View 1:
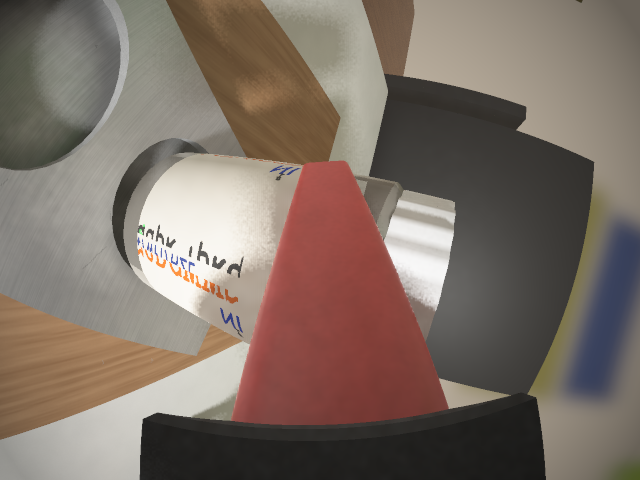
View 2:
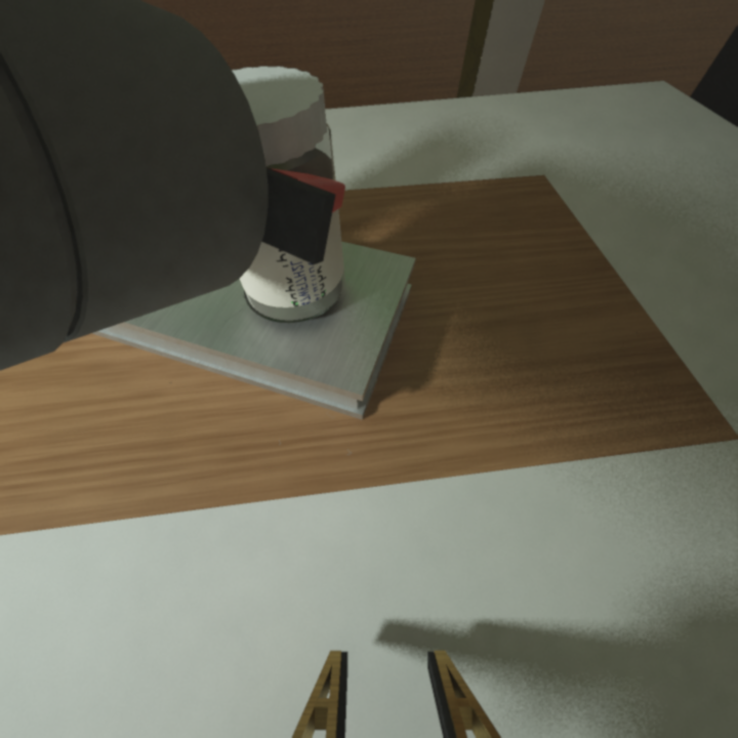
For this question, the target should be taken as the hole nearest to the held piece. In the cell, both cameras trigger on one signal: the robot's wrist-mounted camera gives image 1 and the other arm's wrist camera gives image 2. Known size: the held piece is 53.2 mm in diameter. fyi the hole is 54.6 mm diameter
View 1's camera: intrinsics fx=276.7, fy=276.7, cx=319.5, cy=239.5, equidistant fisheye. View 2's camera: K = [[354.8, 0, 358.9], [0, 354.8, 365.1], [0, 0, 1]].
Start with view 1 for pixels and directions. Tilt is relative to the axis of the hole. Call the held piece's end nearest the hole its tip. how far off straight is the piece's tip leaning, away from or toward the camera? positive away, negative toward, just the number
+2°
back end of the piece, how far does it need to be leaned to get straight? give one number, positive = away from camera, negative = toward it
+2°
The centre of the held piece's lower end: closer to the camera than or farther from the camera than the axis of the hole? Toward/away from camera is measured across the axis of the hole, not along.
farther
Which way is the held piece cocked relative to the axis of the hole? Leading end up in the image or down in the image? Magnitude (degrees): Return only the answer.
down, 1°
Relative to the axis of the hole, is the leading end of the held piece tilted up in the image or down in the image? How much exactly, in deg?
down, 1°
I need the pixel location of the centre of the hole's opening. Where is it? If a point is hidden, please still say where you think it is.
(174, 210)
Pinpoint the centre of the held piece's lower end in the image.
(181, 223)
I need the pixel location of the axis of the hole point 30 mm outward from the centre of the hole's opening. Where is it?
(233, 230)
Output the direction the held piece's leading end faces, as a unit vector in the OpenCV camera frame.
[-0.91, -0.24, 0.35]
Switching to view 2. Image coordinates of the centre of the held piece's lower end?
(296, 285)
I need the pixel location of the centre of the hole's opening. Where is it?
(293, 285)
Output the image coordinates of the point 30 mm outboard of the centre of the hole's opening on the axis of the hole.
(283, 240)
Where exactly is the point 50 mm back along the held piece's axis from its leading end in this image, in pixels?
(275, 198)
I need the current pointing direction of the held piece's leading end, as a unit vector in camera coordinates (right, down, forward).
[0.04, 0.55, 0.83]
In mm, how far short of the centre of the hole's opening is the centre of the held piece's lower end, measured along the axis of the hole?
3 mm
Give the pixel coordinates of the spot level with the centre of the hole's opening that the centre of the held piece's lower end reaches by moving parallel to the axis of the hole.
(297, 289)
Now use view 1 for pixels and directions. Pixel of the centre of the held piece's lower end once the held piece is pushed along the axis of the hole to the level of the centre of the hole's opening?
(176, 221)
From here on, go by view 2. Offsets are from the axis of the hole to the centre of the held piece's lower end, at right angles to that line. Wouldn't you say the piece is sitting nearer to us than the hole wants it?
Yes
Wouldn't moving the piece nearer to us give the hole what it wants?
No
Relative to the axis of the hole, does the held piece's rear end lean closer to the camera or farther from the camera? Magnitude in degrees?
farther, 1°
